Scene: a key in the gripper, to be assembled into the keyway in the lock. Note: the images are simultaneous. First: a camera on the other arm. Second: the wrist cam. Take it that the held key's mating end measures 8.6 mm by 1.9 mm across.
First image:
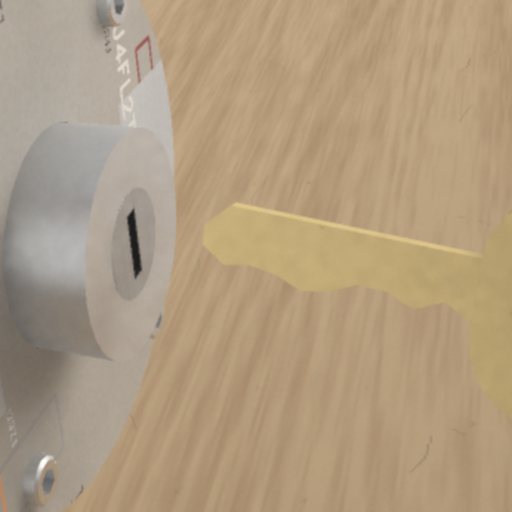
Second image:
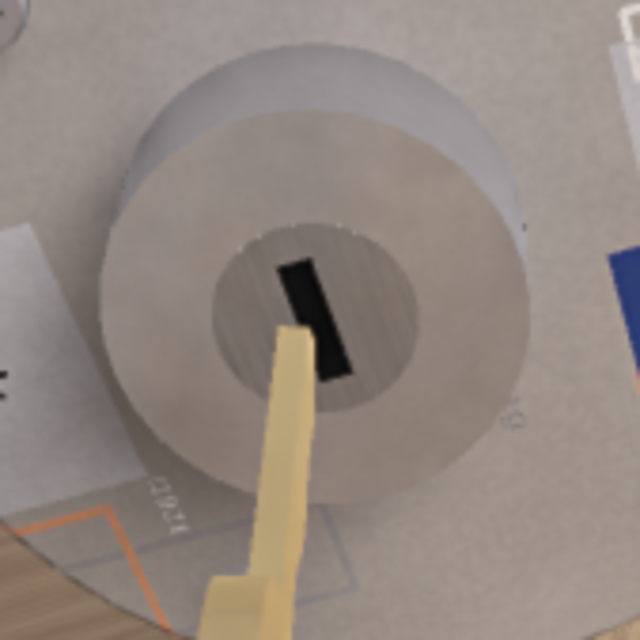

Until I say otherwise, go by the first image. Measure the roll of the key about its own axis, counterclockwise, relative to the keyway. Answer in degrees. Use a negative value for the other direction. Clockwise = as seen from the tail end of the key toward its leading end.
-17
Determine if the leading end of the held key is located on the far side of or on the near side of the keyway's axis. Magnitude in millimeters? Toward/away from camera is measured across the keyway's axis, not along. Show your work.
The first image: leading end at (206, 232), keyway at (134, 243)
The second image: leading end at (299, 356), keyway at (315, 321)
Let g be the gap along the axis, d the offset away from the first image's camera, and s the offset downward in the first image
s ≈ -2.5 mm
In the first image it looks 8.7 mm out along the axis: 0.93 g + 0.37 d = 8.7
In the second image it looks -0.8 mm across the axis (right is positive): 0.99 d - 0.13 s = -0.8
Solving: g = 9.8 mm, d = -1.1 mm
So: 1.1 mm to the near side
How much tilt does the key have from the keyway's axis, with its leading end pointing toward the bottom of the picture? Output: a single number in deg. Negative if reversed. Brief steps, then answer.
Leading end at (206, 232)
30 mm back along its center line: (461, 290)
If it were straight, that would be at (465, 261)
The difference has a component of 28.8 px toward the bottom of the picture
At about 9.0 px/mm, that's 28.8 / 9.0 = 3.2 mm
Its tail end leans asin(3.2 / 30) = 6° that way, so its leading end points toward the top of the picture
So: -6
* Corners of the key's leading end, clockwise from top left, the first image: (204, 224), (210, 221), (207, 241), (202, 244)
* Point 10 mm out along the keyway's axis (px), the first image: (208, 252)
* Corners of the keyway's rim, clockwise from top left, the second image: (275, 267), (311, 256), (354, 373), (319, 383)
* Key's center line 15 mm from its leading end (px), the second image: (284, 501)
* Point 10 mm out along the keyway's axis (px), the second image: (309, 394)
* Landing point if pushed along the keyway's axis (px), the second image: (306, 285)
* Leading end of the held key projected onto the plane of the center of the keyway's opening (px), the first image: (132, 224)
